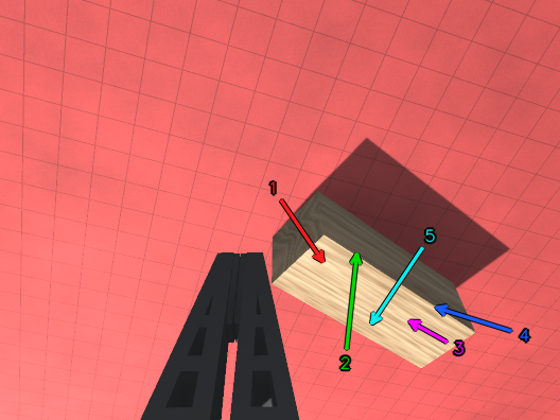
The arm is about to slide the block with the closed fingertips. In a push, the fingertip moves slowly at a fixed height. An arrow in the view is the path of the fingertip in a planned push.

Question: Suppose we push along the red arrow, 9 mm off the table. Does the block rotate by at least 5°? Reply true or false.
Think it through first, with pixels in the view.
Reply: The push goes from [281, 200] to [322, 260].
In the view, it goes mostly down.
The center of mass is at [372, 283]. Projected to the push's height, it's at [369, 272].
The push's line passes left of the center of mass.
Pushing down, left of the center of mass, turns it counterclockwise.
Answer: true
